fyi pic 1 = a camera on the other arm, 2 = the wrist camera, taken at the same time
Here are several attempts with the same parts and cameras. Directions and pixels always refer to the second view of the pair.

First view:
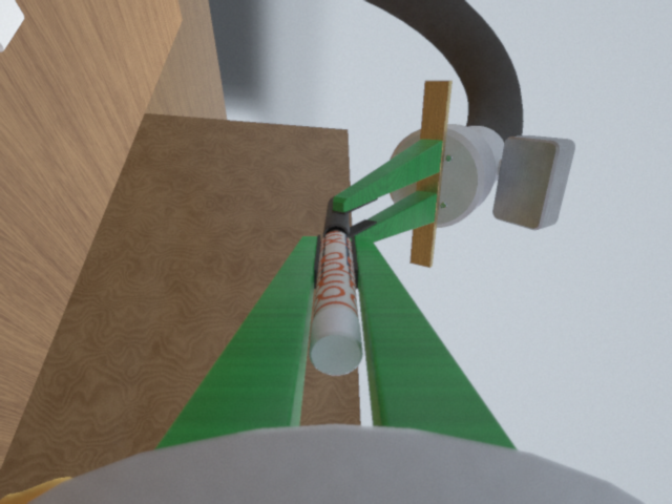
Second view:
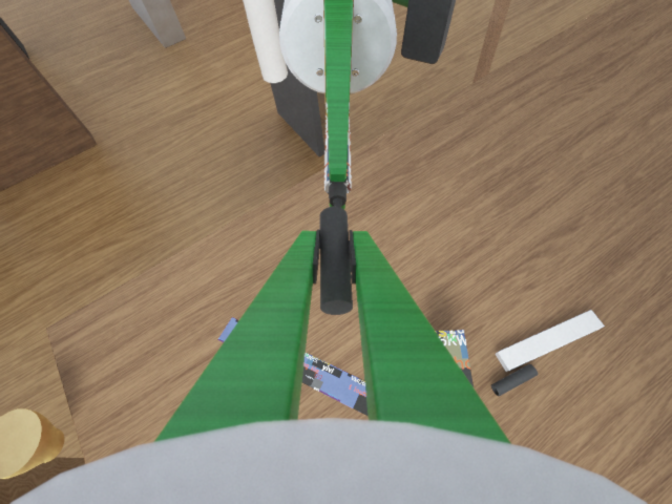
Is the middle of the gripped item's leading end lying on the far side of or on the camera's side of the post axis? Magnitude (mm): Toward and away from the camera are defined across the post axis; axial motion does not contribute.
0 mm

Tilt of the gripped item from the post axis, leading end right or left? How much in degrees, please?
Left, 2 degrees

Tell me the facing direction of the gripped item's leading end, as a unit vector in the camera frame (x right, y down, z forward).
[-0.03, -0.82, 0.57]

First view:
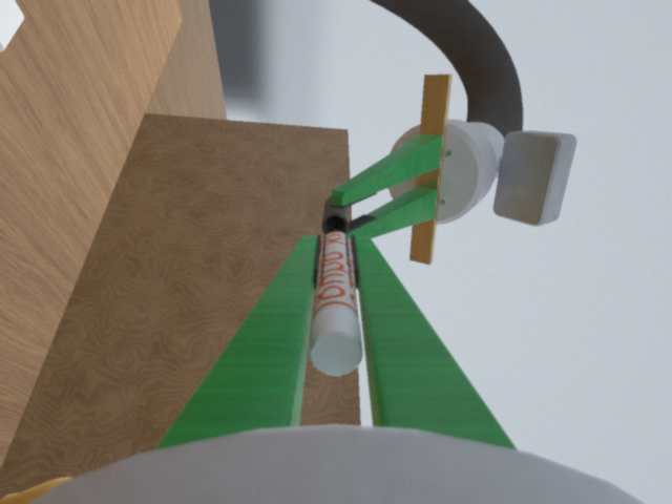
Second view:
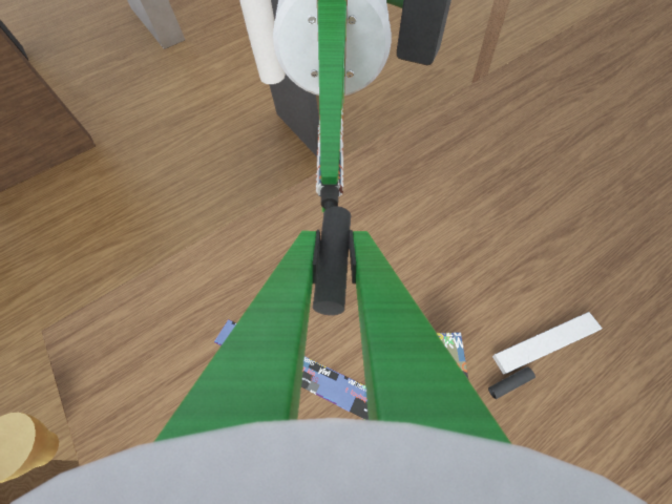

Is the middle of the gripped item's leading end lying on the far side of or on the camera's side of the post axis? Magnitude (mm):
0 mm

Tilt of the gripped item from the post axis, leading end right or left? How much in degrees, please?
Right, 4 degrees

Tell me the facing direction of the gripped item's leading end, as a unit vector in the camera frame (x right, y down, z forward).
[0.07, -0.83, 0.55]

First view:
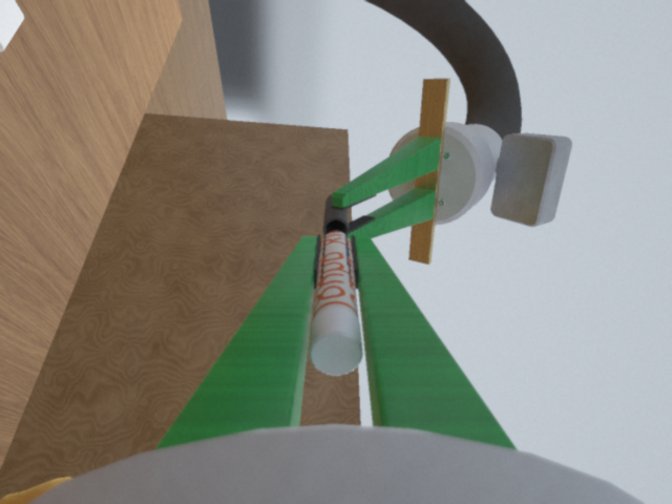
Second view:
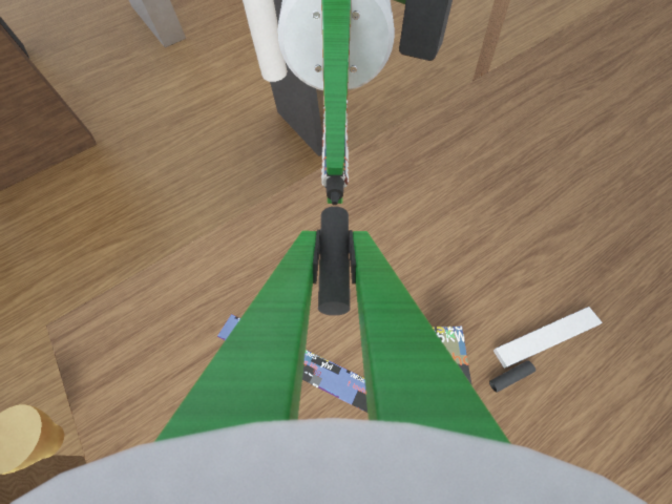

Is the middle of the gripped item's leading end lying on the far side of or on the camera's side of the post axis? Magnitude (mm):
0 mm

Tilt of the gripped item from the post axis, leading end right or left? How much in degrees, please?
0 degrees

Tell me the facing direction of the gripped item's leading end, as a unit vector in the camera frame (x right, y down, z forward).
[0.00, -0.83, 0.55]
